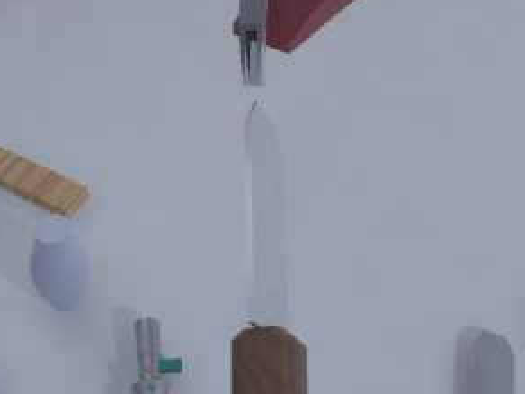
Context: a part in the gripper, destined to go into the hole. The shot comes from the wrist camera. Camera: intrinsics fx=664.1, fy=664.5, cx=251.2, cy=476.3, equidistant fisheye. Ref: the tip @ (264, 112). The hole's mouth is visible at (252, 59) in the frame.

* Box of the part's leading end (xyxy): [254, 100, 273, 124]
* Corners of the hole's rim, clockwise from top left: (244, 29), (256, 29), (259, 85), (248, 85)
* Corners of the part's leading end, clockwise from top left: (254, 101), (257, 100), (273, 123), (270, 124)
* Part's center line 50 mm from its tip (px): (269, 327)
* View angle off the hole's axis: 54.7 deg
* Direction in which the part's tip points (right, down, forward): [-0.01, -1.00, 0.04]
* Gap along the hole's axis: 7.1 mm
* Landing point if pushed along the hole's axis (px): (265, 86)
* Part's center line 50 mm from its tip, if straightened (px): (257, 330)

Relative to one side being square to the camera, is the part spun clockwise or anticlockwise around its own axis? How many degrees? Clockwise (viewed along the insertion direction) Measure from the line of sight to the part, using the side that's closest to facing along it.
Anticlockwise, 19.6 deg

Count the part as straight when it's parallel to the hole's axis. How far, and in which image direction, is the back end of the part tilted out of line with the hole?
2.7° to the right

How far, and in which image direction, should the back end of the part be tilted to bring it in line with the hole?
2.7° to the left

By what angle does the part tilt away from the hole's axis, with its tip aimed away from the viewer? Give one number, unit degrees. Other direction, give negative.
3.2

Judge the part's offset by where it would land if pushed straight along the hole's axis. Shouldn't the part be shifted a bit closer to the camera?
Yes

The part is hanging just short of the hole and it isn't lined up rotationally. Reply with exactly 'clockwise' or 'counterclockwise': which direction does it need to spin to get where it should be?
clockwise
